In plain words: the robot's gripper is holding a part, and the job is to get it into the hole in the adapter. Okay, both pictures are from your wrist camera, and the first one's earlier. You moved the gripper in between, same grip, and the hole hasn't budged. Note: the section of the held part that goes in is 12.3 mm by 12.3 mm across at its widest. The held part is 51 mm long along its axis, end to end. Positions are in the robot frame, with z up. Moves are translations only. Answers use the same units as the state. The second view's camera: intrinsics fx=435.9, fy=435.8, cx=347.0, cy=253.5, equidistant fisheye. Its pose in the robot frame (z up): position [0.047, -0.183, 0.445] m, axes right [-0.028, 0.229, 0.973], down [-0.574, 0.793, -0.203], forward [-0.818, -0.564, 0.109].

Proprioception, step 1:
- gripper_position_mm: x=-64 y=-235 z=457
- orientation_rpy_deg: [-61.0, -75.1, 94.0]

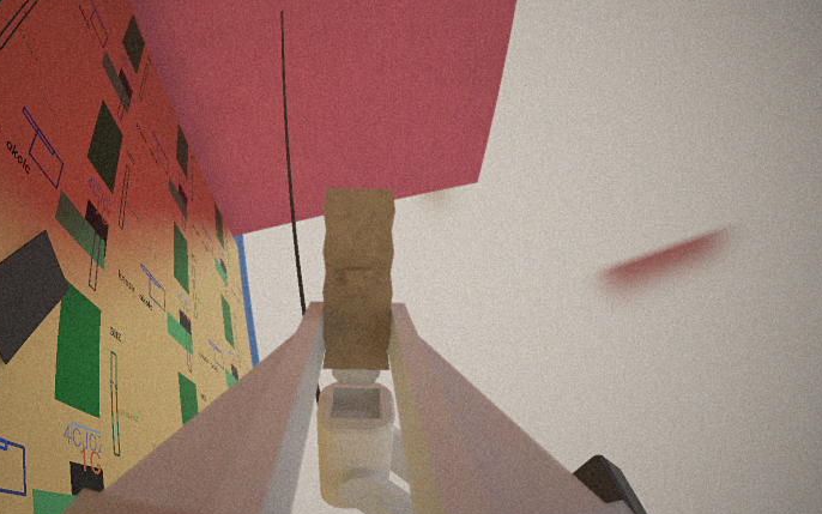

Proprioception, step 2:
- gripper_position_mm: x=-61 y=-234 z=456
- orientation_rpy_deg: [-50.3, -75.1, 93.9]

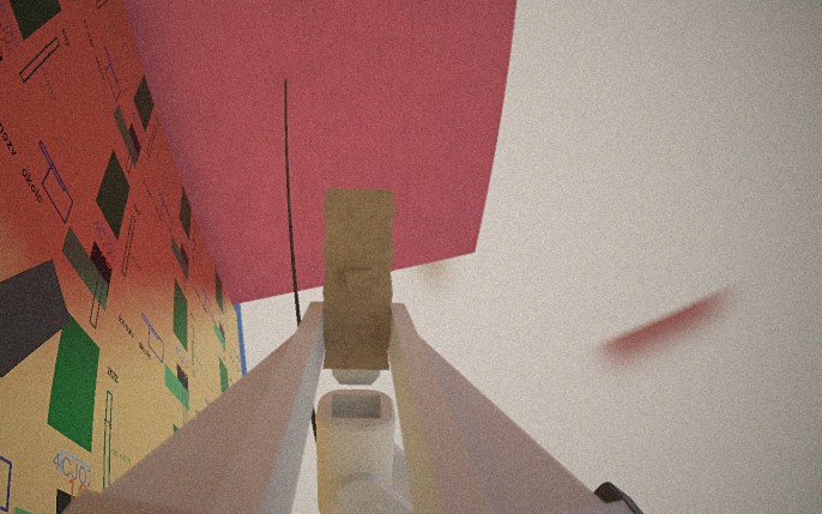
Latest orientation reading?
[-50.3, -75.1, 93.9]
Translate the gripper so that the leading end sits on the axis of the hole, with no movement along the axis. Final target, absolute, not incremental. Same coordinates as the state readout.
x=-61 y=-234 z=456
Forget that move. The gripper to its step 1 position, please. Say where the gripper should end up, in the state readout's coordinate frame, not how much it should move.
x=-64 y=-235 z=457
